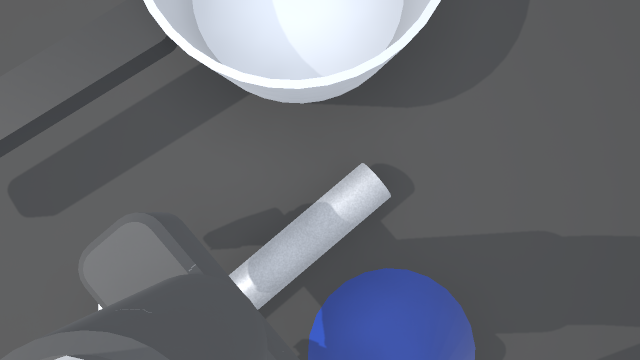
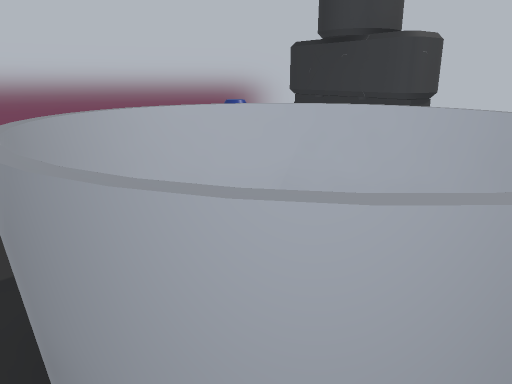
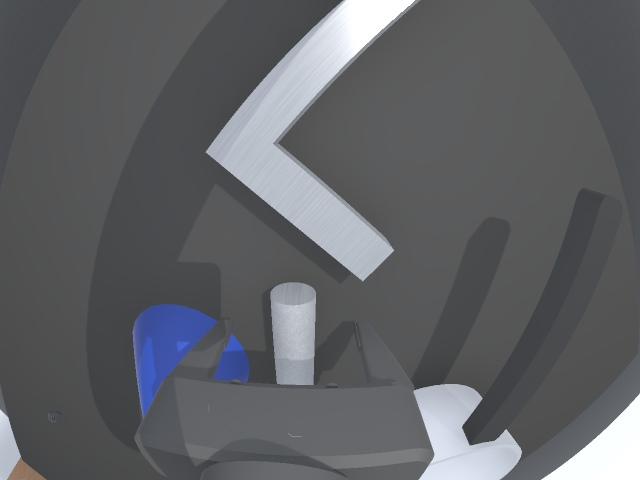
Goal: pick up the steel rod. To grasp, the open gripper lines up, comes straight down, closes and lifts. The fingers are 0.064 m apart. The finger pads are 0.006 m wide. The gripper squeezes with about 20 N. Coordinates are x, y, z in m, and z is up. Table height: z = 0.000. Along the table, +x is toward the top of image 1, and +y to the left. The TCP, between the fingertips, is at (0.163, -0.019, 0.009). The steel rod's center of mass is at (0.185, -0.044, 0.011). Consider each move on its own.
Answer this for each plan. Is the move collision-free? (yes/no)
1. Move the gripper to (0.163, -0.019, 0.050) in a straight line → yes
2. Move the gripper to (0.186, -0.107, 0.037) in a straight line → no
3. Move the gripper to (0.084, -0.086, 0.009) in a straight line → no
